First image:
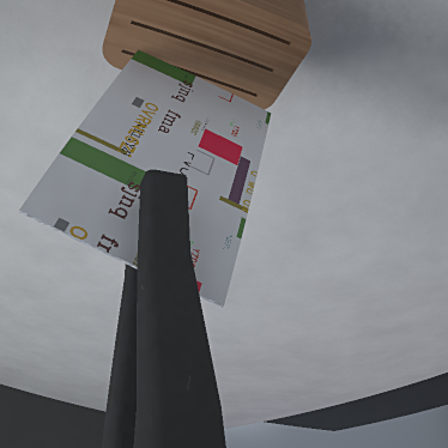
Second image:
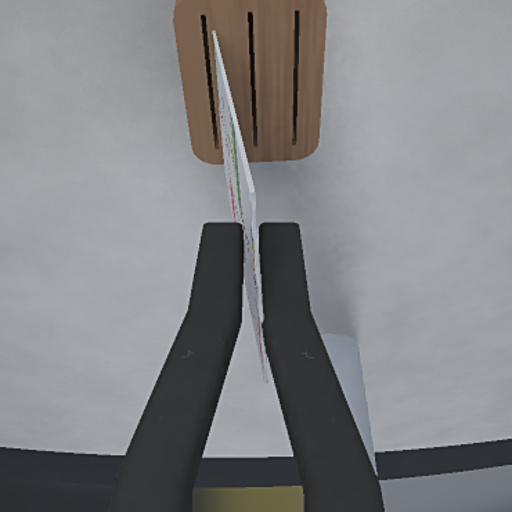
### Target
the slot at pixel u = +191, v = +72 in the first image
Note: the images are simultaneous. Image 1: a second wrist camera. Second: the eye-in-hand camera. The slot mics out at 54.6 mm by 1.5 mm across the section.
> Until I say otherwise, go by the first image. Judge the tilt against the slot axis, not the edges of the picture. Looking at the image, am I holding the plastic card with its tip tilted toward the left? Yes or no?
No
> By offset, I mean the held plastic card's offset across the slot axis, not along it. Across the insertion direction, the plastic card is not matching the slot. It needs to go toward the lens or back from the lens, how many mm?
Back from the lens, 1.6 mm.
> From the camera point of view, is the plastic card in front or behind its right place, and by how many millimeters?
In front, 1.6 mm
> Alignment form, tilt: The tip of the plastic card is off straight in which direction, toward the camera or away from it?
The tip is off straight by 9° away from the camera.
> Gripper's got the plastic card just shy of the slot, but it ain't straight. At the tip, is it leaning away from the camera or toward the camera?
Away
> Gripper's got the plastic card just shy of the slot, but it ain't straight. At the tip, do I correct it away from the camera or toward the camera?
Toward
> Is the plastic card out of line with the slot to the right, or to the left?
right
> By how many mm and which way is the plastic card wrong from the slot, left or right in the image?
5.3 mm right
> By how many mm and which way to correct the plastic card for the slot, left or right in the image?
5.3 mm left
